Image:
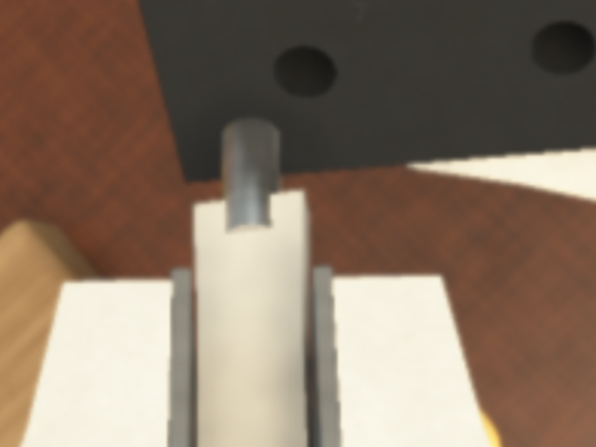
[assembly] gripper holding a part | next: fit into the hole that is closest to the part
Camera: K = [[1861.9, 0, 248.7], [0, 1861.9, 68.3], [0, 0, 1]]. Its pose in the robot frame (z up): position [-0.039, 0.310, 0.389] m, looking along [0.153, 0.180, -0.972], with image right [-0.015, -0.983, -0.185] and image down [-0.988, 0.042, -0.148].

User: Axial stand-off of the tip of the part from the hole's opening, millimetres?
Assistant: 6.5 mm
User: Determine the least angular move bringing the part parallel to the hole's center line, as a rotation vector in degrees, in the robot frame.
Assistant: [-4, 9, -3]
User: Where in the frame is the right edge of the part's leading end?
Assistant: [279, 137]
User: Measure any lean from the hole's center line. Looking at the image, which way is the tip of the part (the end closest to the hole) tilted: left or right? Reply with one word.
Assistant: left
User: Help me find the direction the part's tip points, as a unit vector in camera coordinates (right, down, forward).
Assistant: [-0.01, -0.71, 0.71]
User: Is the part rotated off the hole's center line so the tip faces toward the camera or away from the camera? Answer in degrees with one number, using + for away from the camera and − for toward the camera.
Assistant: -8
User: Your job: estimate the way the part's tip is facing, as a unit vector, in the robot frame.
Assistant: [0.81, 0.11, -0.58]
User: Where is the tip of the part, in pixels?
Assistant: [250, 136]
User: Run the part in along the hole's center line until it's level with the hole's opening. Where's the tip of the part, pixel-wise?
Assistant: [258, 82]
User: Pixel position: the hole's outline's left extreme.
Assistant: [273, 67]
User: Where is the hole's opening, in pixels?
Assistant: [304, 72]
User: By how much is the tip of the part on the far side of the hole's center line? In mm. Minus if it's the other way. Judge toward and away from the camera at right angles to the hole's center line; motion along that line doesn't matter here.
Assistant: 1.6
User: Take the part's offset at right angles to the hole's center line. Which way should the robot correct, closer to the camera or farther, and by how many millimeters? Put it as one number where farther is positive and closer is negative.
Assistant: -1.6 mm
